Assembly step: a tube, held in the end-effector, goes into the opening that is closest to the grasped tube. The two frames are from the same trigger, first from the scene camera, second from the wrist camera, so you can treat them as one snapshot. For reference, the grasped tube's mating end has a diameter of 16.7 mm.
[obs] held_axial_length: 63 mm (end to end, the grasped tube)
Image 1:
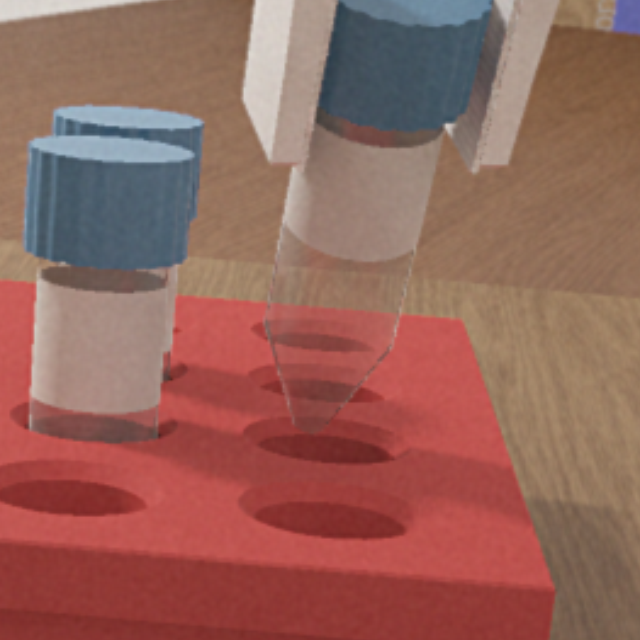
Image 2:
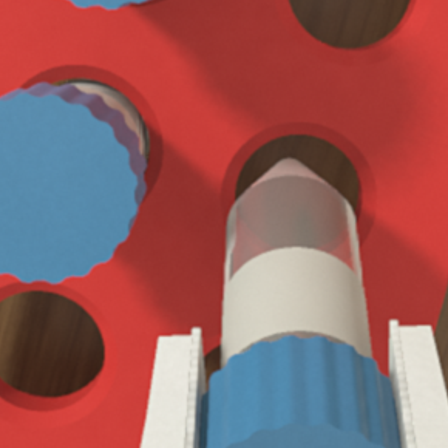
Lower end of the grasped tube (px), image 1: (308, 423)
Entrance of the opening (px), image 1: (326, 439)
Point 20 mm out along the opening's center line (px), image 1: (342, 288)
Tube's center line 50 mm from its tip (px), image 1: (381, 86)
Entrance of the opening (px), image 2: (299, 200)
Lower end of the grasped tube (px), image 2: (289, 171)
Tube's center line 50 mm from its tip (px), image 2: (299, 412)
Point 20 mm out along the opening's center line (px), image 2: (306, 228)
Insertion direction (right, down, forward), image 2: [-0.12, -0.27, 0.95]
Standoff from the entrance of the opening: 0.9 mm
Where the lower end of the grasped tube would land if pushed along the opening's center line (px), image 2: (289, 170)
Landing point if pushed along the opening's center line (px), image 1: (308, 430)

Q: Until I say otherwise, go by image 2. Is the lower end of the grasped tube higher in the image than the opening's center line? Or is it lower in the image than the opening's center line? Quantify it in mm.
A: Higher, 4.2 mm

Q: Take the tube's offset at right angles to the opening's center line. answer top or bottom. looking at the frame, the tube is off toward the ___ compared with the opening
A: top

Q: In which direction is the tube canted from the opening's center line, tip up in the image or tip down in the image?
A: Up

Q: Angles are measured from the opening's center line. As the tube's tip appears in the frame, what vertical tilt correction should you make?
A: Tip tilted down

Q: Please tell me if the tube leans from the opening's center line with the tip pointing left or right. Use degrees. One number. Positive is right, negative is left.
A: +1

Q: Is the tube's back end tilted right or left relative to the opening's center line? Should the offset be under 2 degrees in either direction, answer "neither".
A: neither

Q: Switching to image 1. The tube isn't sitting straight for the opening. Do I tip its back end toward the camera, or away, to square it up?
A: Away

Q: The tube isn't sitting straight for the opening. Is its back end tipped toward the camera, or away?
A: Toward
